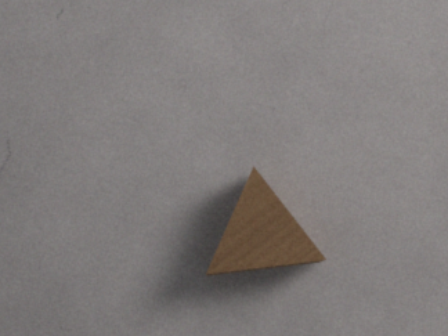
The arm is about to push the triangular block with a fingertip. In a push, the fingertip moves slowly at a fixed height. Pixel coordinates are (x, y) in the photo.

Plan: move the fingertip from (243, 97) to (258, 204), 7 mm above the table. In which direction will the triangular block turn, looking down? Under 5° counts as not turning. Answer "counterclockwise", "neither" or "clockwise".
neither
